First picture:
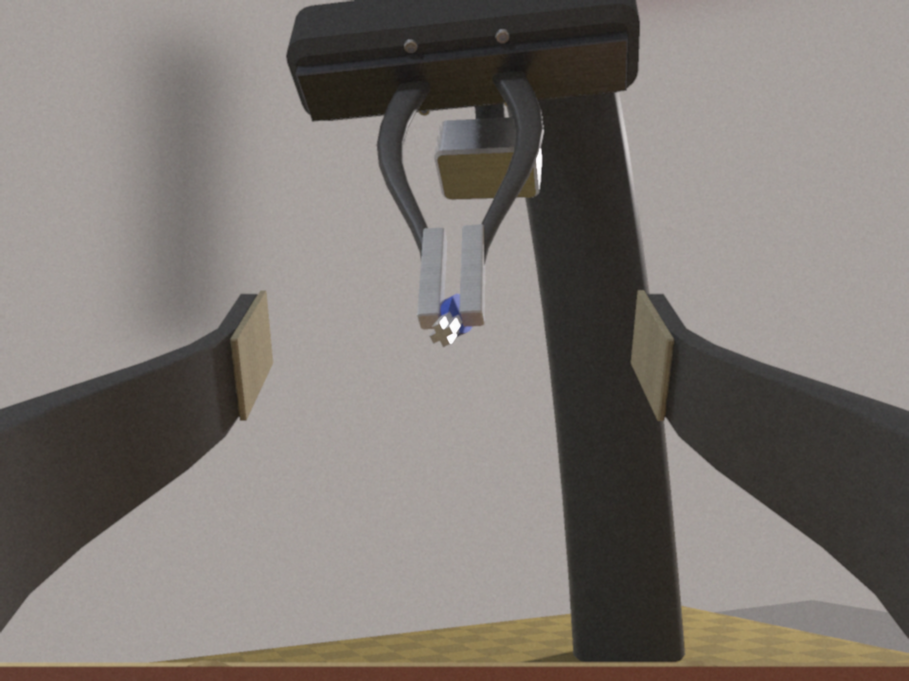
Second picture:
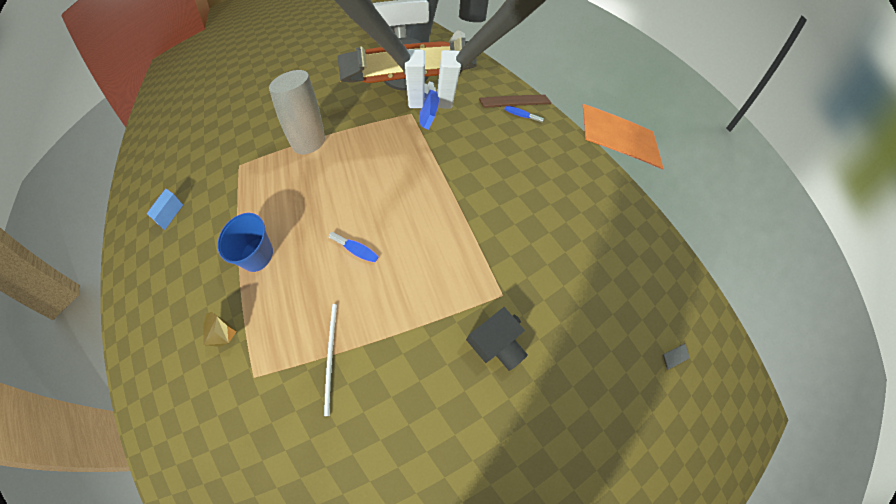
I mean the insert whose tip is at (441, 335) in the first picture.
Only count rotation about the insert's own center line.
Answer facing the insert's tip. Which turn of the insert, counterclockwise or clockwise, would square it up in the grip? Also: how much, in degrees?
clockwise, 22°
